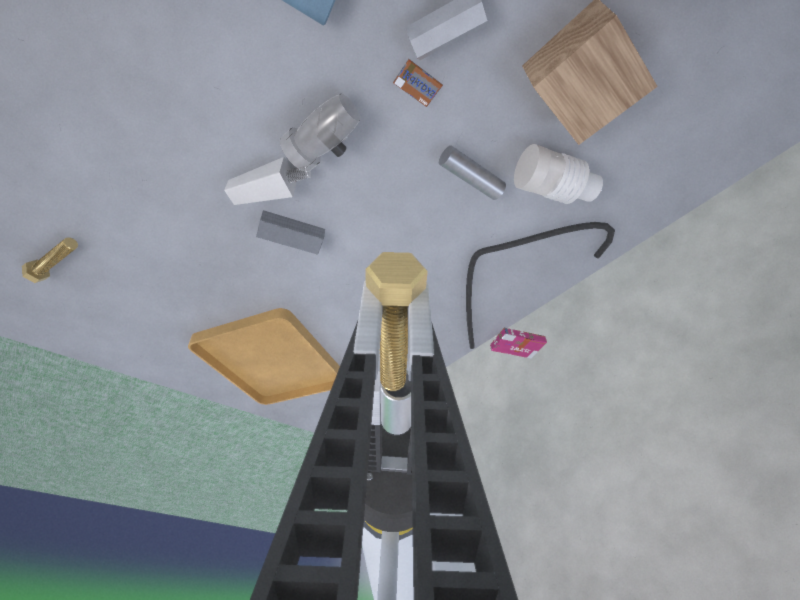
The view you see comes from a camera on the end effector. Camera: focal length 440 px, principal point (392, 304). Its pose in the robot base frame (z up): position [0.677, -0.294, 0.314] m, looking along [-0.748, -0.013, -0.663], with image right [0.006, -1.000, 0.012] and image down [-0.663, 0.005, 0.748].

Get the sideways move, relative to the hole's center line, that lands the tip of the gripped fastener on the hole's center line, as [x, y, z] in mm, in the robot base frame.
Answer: [0.0, -2.7, 0.3]
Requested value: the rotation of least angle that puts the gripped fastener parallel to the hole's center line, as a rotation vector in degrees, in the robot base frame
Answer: [0, -8, 0]
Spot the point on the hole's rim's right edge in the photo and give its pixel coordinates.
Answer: (413, 384)
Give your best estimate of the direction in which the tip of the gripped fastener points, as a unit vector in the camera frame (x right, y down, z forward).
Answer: [-0.02, 0.70, 0.72]
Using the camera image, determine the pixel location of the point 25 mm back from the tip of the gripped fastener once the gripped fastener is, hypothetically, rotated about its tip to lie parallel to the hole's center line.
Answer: (393, 352)
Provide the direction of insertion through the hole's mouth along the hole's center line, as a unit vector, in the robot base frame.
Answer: [-1.00, 0.01, -0.09]
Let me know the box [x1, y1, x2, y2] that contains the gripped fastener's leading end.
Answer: [380, 369, 405, 390]
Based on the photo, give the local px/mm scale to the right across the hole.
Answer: 2.2
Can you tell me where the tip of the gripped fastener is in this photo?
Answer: (392, 380)
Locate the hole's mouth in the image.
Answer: (398, 383)
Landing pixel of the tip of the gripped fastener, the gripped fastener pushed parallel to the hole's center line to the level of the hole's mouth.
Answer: (392, 383)
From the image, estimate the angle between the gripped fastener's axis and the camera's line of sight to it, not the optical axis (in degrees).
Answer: 35
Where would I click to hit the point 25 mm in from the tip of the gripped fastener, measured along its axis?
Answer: (394, 345)
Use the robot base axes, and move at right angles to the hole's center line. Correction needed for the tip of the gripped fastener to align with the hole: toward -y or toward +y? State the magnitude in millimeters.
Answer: 2.7 mm -y
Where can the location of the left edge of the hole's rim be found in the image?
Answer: (384, 383)
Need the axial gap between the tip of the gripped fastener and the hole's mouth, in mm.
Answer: 3.3
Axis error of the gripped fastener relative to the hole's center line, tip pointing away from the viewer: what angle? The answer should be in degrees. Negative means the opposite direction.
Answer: -8
